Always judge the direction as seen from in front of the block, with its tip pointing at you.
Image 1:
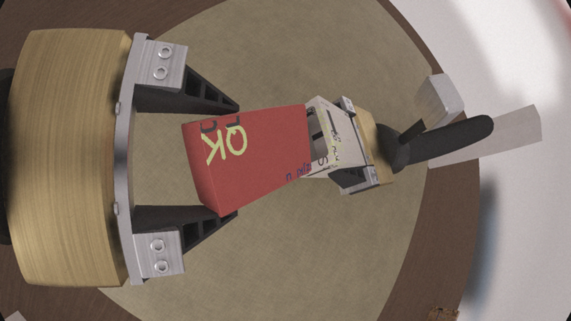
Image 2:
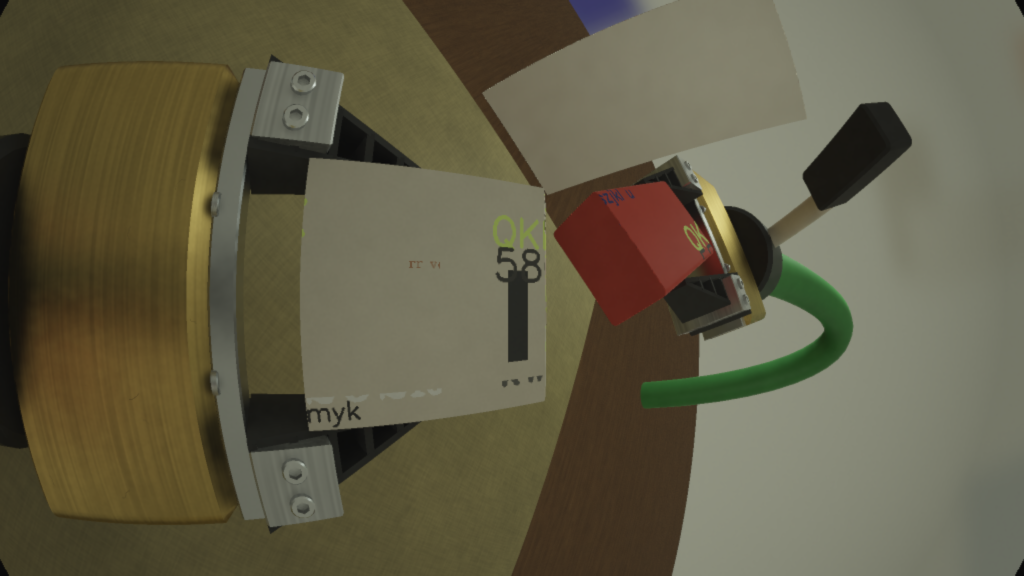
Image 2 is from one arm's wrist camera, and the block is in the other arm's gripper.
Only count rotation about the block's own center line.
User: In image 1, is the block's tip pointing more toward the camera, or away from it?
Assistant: Away

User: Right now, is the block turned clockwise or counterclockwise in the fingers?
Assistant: Counterclockwise
